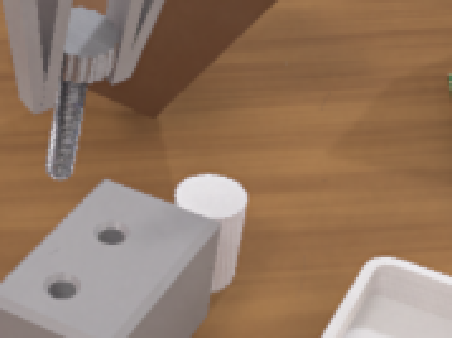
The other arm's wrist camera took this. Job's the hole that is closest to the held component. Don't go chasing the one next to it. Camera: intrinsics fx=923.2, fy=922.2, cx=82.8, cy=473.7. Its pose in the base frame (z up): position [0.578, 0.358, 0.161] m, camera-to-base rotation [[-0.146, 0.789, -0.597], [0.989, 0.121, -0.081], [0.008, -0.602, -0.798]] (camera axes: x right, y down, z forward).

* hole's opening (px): (61, 285)
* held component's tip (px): (58, 170)
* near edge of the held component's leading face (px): (58, 180)
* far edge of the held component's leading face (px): (59, 161)
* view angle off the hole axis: 49°
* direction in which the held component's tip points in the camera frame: [-0.14, 0.46, 0.88]
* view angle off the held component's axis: 46°
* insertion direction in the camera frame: [-0.01, 0.60, 0.80]
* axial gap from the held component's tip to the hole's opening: 2.9 cm
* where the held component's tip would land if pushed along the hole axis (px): (60, 290)
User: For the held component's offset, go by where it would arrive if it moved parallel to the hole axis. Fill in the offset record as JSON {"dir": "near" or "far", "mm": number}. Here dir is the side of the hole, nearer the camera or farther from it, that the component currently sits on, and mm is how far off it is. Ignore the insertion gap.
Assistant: {"dir": "near", "mm": 2}
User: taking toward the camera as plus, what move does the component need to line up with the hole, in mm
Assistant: -2 mm
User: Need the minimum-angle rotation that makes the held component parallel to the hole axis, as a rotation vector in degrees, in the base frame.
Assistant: [9, -8, 0]
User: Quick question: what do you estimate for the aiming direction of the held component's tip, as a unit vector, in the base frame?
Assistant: [-0.14, -0.16, -0.98]
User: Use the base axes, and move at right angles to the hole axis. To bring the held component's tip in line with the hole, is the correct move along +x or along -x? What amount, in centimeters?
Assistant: -x, 0.2 cm
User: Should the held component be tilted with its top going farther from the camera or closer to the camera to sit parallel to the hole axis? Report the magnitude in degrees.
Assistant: farther, 9°
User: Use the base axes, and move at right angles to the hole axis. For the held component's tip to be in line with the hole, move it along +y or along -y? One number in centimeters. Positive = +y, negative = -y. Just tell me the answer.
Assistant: 0.0
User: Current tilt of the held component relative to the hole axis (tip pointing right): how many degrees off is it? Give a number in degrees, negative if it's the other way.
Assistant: -8
